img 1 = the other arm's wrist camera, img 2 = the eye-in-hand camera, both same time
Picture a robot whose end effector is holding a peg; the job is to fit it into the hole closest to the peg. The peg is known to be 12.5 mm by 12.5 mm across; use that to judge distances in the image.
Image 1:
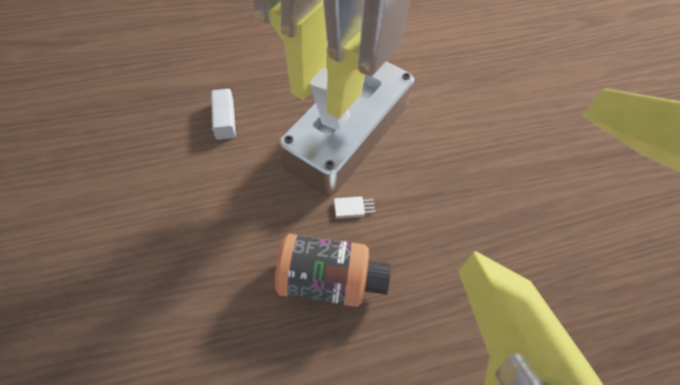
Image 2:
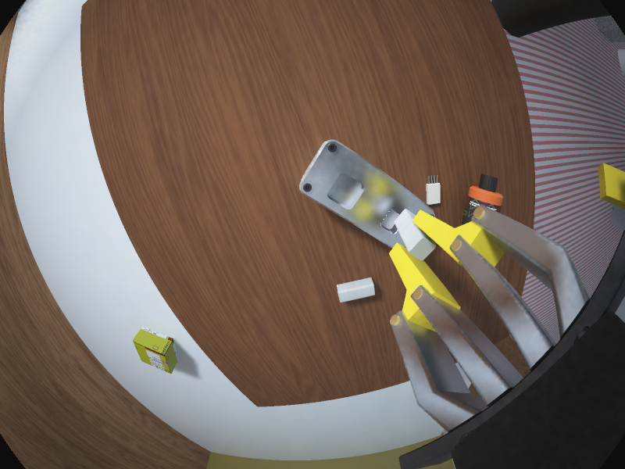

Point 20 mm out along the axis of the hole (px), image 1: x=327, y=100
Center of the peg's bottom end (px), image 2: x=405, y=219
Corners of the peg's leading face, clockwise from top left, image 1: x=332, y=108, x=350, y=115, x=338, y=131, x=320, y=123
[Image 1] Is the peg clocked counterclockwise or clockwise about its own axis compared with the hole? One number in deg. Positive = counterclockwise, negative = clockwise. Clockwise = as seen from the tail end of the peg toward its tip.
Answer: 1.0
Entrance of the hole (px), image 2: x=392, y=222
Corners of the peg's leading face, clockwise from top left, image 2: x=405, y=207, x=418, y=217, x=406, y=231, x=392, y=222
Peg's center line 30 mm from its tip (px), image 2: x=422, y=248
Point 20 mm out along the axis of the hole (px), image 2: x=402, y=233
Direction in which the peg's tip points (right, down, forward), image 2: [0.03, -0.56, 0.83]
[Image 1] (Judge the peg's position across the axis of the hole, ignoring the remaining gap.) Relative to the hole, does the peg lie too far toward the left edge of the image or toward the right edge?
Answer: It lies too far toward the right edge.
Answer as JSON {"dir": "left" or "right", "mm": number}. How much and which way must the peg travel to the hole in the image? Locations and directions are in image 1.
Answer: {"dir": "left", "mm": 5.0}
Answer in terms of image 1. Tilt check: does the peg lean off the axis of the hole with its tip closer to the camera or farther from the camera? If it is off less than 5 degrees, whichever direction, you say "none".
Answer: none
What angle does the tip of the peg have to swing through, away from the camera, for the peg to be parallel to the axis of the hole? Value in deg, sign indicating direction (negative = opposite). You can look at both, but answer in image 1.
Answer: 2.0
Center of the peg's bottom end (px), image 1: x=335, y=119
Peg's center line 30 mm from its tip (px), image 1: x=325, y=80
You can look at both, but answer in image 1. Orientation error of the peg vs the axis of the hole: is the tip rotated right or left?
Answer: Right
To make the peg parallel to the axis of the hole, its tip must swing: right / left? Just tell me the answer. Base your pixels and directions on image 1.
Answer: Left
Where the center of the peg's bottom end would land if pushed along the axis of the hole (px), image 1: x=335, y=131
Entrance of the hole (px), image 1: x=326, y=123
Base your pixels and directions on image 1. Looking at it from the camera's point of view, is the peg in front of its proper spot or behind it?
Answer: front
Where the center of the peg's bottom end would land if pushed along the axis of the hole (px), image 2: x=400, y=215
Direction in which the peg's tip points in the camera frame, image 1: [0.17, 0.53, 0.83]
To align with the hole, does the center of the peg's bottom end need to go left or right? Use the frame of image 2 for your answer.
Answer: Left
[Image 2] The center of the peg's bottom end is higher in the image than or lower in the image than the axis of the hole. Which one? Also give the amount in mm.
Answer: Higher, 5.3 mm
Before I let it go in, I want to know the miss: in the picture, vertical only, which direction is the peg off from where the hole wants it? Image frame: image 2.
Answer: Up
